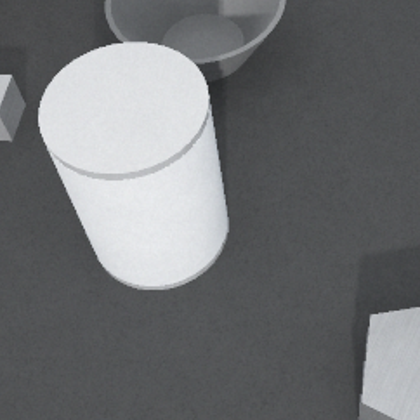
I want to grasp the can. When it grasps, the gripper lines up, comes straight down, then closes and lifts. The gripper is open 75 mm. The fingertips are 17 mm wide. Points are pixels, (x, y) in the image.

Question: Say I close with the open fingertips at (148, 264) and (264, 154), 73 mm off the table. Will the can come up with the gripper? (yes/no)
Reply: no
